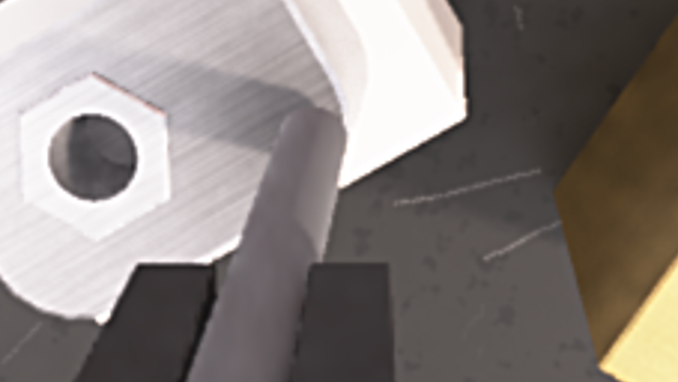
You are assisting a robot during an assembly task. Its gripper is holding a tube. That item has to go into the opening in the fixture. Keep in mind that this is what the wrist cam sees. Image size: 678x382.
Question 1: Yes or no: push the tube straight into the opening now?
No. Tilt the tube's back end 7.6 degrees toward the top of the picture, pivoting on its leading end. Move the tube 25.2 mm left and 2.6 mm toward the bottom of the picture. Then guide it straight in.
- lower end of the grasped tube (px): (313, 139)
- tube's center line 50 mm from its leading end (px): (250, 351)
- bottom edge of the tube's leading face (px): (314, 172)
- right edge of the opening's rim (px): (138, 157)
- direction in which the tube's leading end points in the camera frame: [0.02, -0.26, 0.97]
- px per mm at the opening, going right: 8.8
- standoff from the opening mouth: 2.2 mm
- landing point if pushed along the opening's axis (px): (315, 135)
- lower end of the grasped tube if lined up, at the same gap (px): (88, 162)
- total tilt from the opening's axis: 7.6 degrees
